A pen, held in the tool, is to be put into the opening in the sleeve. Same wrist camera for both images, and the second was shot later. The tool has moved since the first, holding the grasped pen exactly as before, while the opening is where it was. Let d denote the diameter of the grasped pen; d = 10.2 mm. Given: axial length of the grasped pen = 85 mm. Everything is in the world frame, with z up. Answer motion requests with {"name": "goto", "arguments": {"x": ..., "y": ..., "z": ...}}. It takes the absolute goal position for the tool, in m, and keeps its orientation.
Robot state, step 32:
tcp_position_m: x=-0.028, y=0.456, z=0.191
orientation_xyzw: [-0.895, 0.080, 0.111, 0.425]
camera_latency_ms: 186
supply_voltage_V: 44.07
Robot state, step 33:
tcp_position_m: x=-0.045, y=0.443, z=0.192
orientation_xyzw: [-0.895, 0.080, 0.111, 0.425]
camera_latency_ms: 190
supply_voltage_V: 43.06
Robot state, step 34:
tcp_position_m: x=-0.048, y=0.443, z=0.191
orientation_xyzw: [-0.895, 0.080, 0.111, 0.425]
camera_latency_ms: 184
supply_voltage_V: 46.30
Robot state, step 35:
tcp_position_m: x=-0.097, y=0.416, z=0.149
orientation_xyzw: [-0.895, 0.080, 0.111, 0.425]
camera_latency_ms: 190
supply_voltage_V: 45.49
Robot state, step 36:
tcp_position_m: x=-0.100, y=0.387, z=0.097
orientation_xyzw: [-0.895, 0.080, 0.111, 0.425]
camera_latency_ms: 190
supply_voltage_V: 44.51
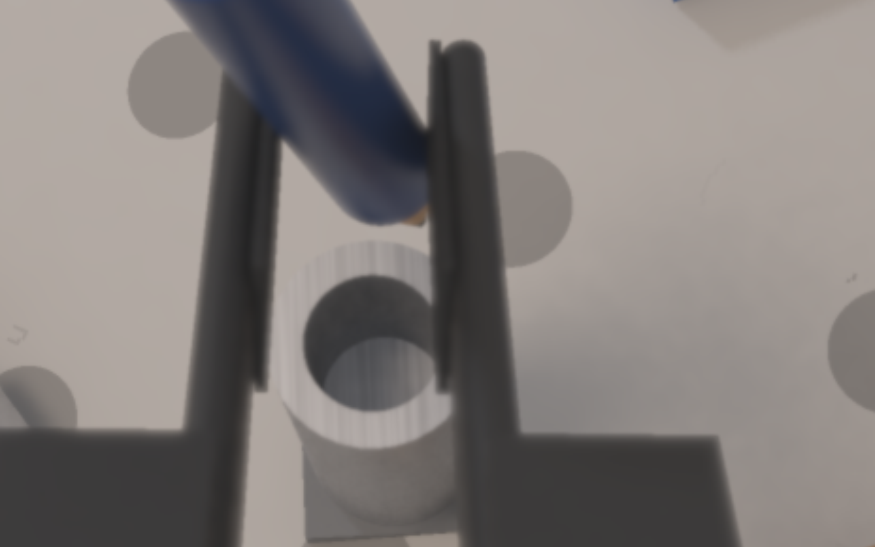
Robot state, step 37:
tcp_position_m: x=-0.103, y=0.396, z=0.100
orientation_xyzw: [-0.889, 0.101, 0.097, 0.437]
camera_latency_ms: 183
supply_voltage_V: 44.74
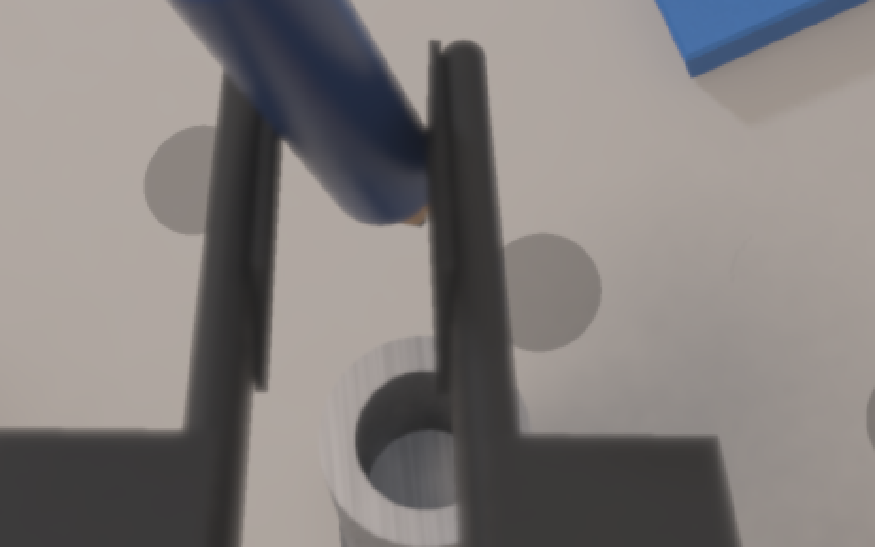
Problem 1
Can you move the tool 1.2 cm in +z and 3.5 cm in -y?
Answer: {"name": "goto", "arguments": {"x": -0.103, "y": 0.361, "z": 0.112}}

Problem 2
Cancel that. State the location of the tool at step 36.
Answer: x=-0.100, y=0.387, z=0.097
